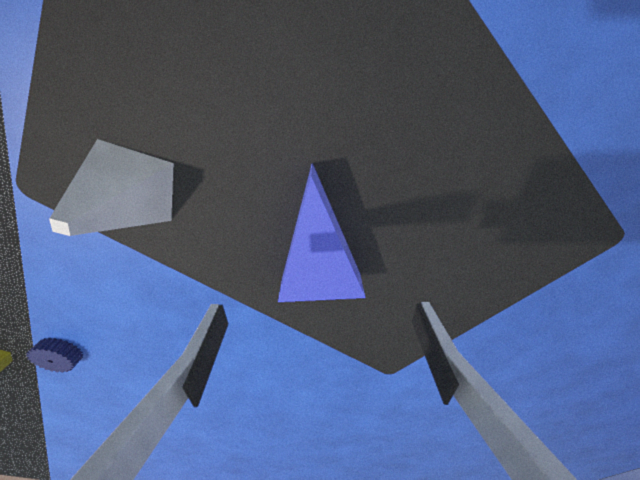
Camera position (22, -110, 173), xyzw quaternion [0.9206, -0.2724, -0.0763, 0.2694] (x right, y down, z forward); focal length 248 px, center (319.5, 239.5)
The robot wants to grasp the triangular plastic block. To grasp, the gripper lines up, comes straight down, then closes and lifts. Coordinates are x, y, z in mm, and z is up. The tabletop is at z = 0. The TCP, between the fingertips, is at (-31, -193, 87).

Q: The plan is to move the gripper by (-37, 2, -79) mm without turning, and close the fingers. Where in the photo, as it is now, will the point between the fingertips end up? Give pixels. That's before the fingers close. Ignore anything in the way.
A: (279, 253)

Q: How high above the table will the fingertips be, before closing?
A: 9 mm

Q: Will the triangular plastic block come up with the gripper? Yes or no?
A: No

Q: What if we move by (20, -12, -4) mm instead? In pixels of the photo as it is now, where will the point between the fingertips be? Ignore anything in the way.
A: (364, 305)

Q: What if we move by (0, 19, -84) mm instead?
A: (305, 211)

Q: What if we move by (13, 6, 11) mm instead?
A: (337, 312)

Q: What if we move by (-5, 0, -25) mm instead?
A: (313, 283)
